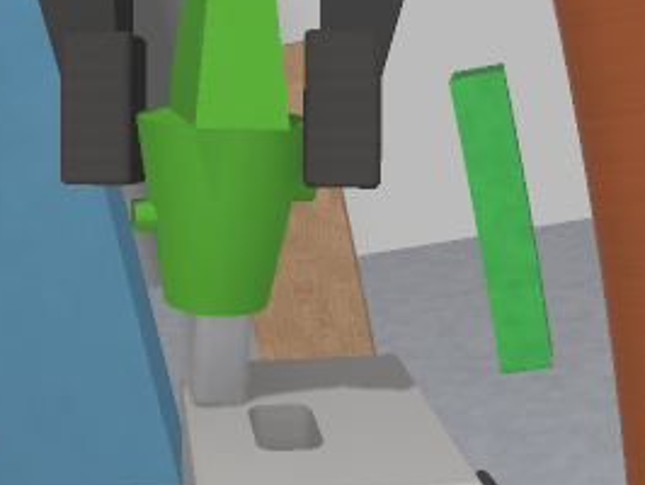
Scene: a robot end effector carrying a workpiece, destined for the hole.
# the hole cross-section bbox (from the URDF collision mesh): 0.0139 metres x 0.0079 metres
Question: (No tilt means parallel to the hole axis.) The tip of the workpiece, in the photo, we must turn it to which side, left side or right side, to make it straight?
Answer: right
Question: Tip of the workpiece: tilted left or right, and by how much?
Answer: Left by 3°
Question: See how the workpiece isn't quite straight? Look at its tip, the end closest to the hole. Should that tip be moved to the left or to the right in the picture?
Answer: Right
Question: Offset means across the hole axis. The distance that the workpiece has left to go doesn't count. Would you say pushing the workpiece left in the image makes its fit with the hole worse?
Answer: Yes
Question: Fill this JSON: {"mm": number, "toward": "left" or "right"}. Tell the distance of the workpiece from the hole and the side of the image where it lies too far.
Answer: {"mm": 9.0, "toward": "left"}
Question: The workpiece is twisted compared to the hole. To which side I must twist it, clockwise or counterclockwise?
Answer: Clockwise
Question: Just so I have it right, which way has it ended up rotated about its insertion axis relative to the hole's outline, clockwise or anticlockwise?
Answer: Anticlockwise
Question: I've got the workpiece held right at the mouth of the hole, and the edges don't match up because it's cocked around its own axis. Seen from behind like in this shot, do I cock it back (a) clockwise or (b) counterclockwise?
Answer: a
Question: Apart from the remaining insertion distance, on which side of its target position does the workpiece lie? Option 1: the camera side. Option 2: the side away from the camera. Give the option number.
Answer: 2
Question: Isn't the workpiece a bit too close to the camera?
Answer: No
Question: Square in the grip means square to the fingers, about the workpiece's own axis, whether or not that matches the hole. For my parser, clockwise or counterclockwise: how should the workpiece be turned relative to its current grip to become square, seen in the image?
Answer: clockwise
